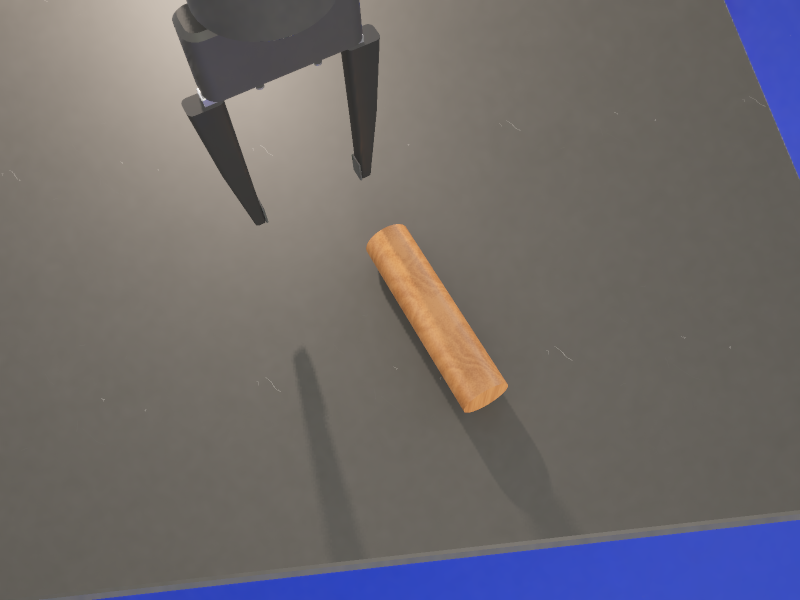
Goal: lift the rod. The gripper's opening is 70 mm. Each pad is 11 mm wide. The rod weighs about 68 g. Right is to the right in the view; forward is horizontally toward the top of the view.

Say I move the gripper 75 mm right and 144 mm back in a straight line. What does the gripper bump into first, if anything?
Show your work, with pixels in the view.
Path of the gripper's tip: (311, 195) to (423, 392)
Height above the table: 45 mm to 45 mm
Nothing is in the way.
Answer: Nothing
